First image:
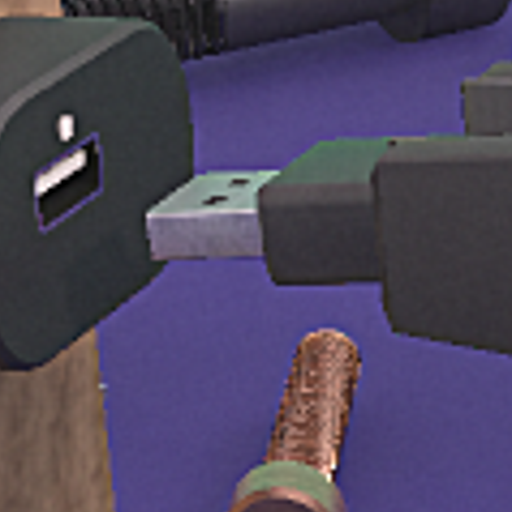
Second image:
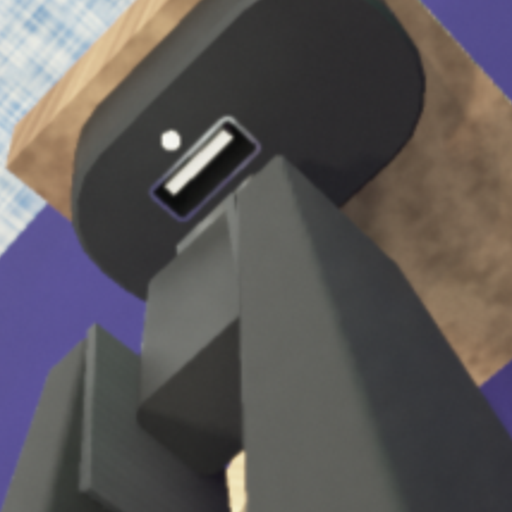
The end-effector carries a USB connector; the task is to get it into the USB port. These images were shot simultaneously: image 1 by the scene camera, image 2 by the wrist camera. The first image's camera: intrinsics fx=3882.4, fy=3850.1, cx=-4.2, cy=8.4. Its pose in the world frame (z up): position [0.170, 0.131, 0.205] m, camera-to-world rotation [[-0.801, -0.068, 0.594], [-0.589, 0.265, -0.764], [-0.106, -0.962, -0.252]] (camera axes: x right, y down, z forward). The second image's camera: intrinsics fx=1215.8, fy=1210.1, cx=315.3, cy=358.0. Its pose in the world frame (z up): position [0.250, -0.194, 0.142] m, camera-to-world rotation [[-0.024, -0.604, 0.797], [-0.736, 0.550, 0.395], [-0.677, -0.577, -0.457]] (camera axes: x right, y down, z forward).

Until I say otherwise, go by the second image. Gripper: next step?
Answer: Swing the USB connector's back end 3 deg right and 4 deg away from the camera, pivoting on its leading end. Move the USB connector 1.7 mm left and 2.2 mm toward the camera. Then push it straight in.
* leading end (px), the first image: [175, 216]
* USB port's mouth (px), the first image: [69, 182]
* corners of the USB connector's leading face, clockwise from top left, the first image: [142, 214], [198, 173], [206, 219], [151, 261]
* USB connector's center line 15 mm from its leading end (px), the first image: [325, 211]
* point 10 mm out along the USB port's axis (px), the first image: [167, 187]
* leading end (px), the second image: [229, 222]
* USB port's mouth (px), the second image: [204, 170]
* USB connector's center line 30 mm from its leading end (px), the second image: [233, 345]
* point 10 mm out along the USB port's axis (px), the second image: [210, 205]
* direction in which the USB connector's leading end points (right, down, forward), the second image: [-0.07, -0.46, 0.88]
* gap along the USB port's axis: 10.4 mm
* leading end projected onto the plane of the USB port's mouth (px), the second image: [222, 185]
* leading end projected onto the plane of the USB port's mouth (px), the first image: [72, 211]
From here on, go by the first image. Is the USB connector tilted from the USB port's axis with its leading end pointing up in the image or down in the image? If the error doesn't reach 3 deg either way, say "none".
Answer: down
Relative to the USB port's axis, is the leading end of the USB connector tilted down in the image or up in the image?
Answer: down
